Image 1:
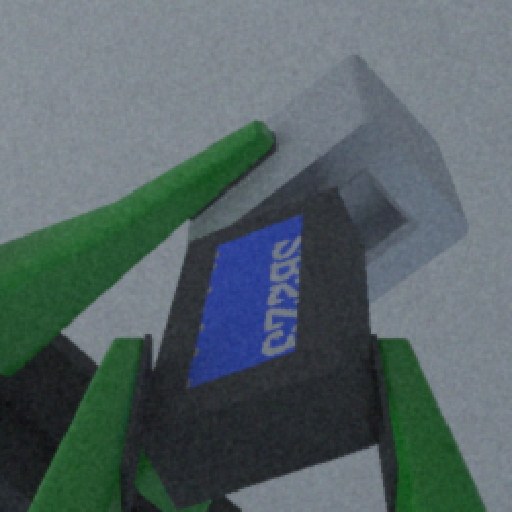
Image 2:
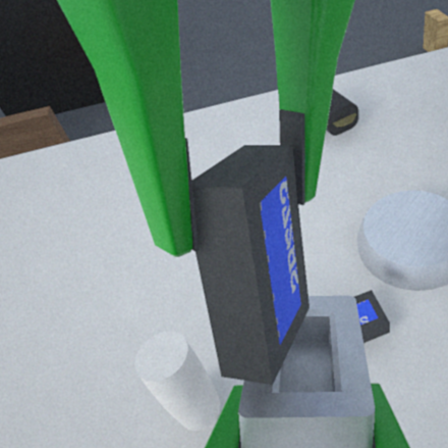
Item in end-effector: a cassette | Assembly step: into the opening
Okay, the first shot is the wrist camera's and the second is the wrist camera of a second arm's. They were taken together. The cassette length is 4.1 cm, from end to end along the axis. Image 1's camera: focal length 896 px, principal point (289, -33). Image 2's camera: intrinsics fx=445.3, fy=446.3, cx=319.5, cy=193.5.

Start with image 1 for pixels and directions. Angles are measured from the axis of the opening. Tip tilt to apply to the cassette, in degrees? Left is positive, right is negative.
+3°
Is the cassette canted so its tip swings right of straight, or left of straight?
Right
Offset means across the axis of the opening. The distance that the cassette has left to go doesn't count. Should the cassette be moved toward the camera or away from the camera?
away from the camera
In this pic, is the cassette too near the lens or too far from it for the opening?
Too near
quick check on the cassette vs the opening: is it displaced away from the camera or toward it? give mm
toward the camera, 4.4 mm
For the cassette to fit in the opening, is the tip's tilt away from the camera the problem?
Yes
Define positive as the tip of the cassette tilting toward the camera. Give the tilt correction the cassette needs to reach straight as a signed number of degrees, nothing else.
4
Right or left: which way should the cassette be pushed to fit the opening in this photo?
It should be pushed to the right.
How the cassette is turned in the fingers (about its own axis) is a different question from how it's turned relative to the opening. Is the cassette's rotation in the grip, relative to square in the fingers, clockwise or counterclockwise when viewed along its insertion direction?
Counterclockwise
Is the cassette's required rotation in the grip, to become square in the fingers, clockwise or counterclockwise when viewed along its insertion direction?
Clockwise
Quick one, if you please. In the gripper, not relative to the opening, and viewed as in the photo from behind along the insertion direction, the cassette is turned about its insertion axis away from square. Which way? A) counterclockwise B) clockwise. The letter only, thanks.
A
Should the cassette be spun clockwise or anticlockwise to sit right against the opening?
anticlockwise
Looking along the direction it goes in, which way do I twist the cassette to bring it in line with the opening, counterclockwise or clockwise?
Twist it 17° counterclockwise.
